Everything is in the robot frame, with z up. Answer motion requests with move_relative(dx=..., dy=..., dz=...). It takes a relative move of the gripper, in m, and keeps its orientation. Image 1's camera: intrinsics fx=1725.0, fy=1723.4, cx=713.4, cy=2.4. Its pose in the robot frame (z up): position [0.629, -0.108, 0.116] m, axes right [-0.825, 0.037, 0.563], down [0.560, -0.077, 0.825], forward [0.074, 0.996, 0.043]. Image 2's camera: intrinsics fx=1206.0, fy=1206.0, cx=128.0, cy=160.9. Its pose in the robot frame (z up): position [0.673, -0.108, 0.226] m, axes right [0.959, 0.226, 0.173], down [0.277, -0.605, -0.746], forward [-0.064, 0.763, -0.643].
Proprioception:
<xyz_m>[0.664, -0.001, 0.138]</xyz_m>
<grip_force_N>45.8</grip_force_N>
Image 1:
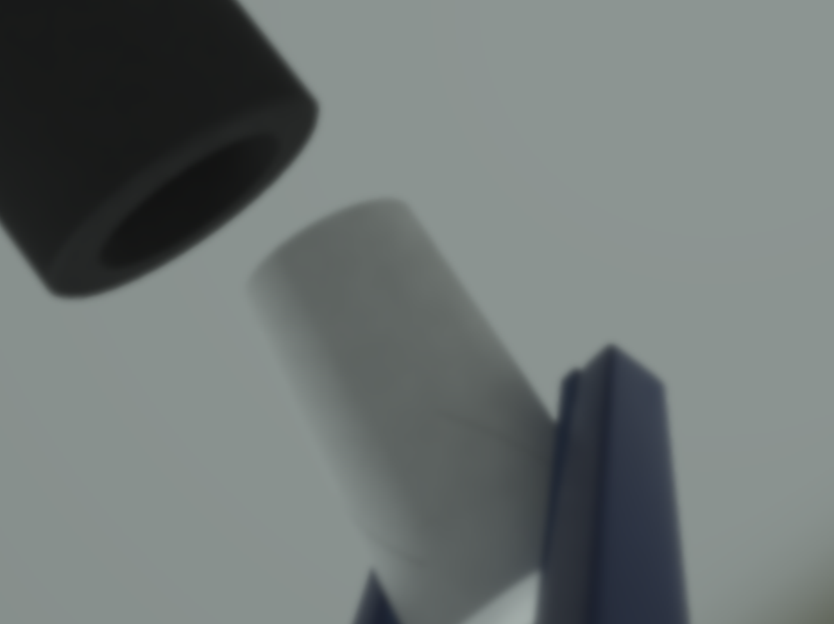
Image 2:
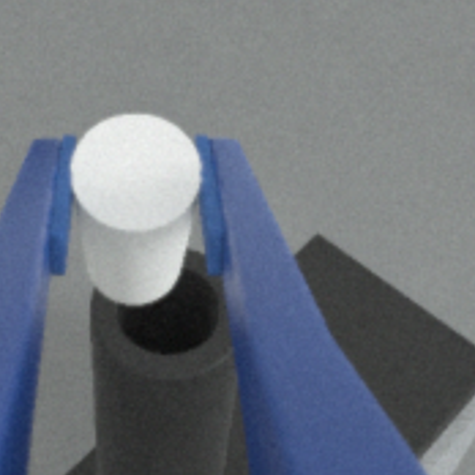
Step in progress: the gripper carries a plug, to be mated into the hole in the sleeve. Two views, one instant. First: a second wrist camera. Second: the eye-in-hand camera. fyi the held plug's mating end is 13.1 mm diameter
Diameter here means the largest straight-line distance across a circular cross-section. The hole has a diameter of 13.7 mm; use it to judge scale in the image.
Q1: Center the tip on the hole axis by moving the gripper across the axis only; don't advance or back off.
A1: move_relative(dx=0.005, dy=-0.001, dz=0.000)
